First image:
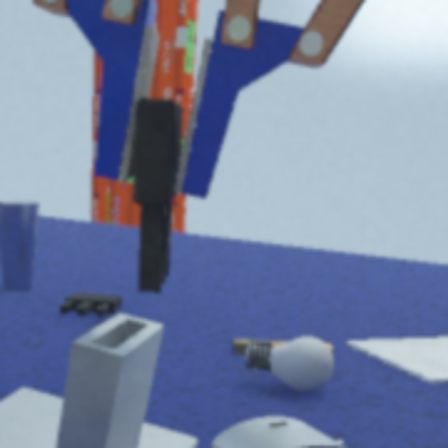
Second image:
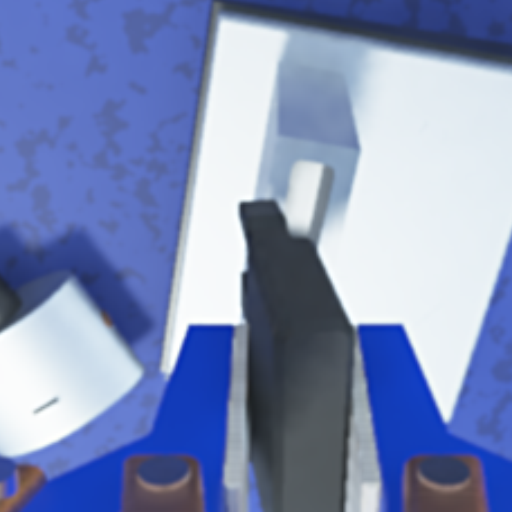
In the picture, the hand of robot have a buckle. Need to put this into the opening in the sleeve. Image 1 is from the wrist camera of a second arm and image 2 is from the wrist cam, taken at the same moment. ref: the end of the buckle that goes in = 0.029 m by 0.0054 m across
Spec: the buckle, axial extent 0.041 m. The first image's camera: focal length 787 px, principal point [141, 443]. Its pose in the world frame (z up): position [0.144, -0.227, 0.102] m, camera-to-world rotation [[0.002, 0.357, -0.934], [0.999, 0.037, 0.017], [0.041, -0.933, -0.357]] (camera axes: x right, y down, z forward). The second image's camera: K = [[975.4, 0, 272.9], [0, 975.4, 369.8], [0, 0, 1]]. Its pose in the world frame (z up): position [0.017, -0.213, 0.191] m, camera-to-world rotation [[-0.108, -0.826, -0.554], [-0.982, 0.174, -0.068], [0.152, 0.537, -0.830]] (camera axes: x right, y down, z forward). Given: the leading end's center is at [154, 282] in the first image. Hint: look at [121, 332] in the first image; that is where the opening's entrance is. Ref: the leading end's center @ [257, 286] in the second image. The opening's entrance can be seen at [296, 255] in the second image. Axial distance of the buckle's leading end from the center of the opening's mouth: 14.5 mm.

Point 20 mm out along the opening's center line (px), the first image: [136, 254]
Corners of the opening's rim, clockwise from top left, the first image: [89, 342], [127, 318], [149, 324], [114, 349]
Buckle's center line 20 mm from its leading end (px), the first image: [157, 196]
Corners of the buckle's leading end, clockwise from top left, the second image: [237, 200], [276, 198], [276, 363], [240, 366]
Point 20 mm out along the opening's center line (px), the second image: [298, 316]
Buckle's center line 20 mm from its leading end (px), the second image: [281, 359]
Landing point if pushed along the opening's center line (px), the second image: [259, 244]
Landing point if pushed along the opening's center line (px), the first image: [143, 339]
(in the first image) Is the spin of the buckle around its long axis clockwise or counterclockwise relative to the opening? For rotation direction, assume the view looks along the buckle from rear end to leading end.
Counterclockwise
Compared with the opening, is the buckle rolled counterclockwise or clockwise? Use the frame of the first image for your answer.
Counterclockwise
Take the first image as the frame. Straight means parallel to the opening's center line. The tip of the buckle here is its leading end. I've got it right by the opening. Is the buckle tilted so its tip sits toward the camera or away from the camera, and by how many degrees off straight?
Tip toward the camera, 2°
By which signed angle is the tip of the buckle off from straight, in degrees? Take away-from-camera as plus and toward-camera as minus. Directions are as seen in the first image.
-2°
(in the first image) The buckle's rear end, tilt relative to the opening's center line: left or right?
Left
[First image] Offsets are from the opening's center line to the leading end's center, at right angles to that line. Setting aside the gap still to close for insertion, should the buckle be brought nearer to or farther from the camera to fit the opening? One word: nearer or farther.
farther
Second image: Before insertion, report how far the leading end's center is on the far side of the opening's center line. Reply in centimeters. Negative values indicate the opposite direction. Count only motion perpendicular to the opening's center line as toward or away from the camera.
-0.19
